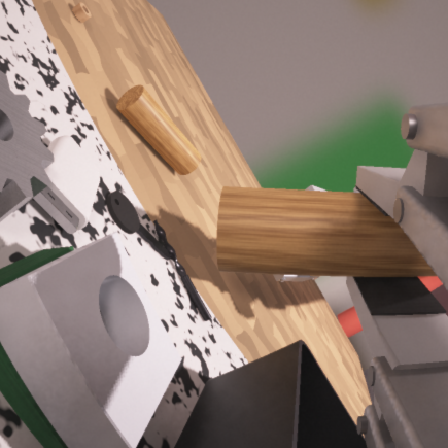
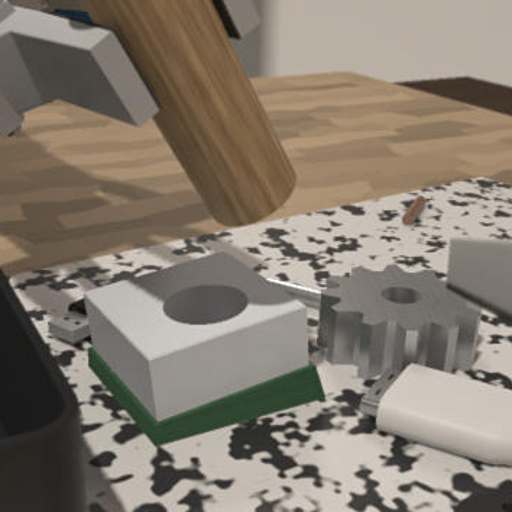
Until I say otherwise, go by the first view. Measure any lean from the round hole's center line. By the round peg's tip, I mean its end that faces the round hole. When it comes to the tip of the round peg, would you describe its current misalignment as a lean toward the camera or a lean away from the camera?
Toward

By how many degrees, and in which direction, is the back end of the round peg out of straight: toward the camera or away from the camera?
8.7°, away from the camera

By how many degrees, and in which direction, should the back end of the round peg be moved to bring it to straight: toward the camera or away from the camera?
8.7°, toward the camera

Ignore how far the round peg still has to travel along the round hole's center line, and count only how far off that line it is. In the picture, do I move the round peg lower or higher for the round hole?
Move it lower in the picture.

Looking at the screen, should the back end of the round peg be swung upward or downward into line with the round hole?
upward

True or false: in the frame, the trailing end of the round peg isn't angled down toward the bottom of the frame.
False

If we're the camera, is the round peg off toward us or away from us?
away from us
